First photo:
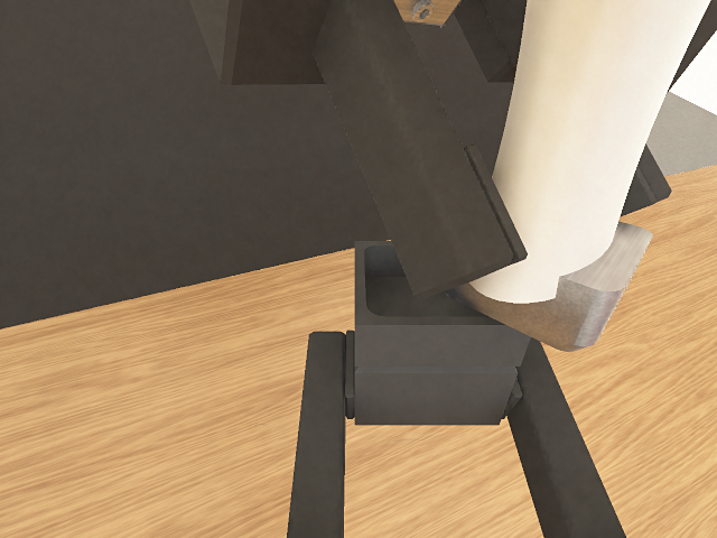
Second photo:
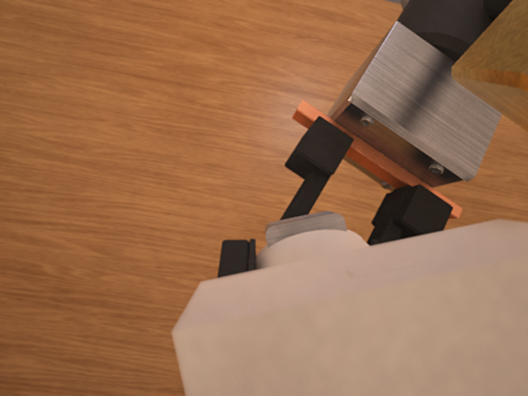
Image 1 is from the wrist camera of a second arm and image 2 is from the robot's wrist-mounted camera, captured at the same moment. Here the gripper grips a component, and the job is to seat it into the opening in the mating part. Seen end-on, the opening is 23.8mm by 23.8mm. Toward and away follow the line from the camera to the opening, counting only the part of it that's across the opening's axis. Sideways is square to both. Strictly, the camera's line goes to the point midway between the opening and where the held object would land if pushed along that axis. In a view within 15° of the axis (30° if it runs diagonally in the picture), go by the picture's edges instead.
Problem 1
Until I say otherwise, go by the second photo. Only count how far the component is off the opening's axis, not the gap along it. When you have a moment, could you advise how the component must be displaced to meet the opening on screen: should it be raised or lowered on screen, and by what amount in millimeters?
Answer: Lowered, 14.5 mm
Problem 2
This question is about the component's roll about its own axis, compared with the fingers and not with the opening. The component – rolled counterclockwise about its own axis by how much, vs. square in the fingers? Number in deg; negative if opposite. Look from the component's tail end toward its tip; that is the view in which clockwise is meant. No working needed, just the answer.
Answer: +12
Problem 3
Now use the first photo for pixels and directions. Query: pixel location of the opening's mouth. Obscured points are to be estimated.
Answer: (428, 275)
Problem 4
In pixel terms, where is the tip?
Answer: (525, 291)
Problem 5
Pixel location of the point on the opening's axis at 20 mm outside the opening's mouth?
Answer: (442, 168)
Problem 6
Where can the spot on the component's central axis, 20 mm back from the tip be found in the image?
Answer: (564, 171)
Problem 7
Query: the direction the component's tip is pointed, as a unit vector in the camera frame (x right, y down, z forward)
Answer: [0.00, 0.85, 0.52]
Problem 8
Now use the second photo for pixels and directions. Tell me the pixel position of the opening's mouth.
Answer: (325, 290)
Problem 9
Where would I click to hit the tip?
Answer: (304, 249)
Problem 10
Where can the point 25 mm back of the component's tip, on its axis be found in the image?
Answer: (324, 275)
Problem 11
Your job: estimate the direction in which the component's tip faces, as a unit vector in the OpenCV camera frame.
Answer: [-0.02, -0.03, 1.00]
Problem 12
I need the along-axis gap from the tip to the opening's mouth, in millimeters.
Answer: 1.9
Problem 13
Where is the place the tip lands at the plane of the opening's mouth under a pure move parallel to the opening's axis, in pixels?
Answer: (303, 248)
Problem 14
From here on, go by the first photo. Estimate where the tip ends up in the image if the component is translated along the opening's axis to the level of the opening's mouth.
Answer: (523, 300)
